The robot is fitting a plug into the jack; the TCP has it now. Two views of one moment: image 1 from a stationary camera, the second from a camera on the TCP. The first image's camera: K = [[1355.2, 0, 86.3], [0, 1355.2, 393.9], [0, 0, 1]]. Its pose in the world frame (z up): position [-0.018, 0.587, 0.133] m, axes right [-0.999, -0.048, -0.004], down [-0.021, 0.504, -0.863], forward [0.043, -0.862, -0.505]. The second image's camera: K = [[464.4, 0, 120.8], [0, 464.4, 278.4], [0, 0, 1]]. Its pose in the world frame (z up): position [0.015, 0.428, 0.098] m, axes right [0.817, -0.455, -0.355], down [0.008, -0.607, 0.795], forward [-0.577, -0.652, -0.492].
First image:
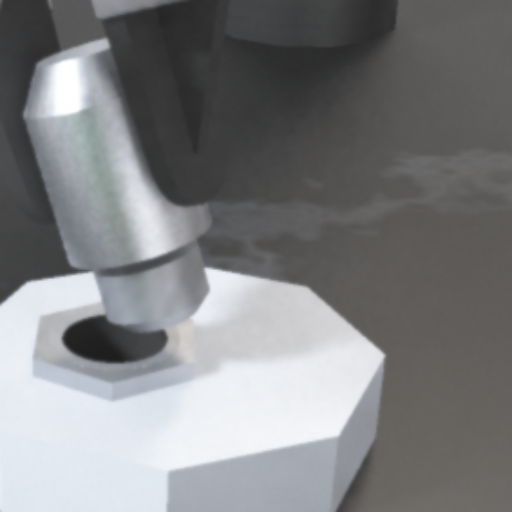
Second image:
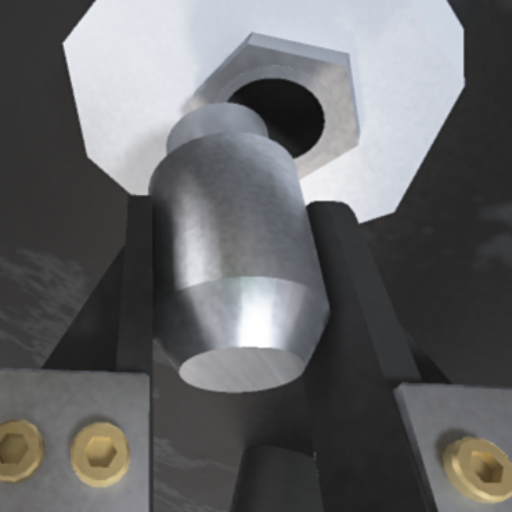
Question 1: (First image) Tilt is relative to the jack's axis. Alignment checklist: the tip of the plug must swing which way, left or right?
left
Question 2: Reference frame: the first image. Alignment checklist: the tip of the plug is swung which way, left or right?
right
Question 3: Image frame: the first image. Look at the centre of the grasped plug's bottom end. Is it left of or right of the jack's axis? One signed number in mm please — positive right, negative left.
+8
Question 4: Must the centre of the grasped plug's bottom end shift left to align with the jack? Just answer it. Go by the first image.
yes
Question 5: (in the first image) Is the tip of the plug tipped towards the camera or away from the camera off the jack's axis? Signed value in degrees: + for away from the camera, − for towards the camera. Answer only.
-9
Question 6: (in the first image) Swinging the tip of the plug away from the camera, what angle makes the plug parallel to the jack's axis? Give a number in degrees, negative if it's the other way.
+9
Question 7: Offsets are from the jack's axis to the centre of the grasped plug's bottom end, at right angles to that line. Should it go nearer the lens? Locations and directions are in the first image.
No
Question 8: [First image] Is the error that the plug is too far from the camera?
No
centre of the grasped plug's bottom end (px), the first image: (162, 316)
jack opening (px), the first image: (114, 338)
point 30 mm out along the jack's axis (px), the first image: (116, 177)
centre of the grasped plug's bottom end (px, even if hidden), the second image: (214, 135)
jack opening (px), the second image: (271, 123)
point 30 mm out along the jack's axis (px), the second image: (233, 243)
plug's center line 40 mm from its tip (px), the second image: (235, 326)
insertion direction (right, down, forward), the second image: [0.36, -0.79, 0.49]
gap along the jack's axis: 6 mm
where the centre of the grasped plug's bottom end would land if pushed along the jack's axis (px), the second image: (223, 114)
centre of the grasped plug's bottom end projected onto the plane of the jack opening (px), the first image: (161, 349)
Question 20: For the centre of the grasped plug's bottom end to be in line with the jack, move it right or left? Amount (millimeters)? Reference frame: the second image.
right, 9 mm
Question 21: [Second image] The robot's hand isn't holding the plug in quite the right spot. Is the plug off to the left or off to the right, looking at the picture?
It's off to the left.
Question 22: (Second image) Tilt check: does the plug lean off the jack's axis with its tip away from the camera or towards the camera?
away
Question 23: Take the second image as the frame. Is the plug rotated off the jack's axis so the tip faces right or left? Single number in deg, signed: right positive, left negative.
-19
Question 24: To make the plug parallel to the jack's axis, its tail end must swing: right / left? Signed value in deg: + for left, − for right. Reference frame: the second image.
+19
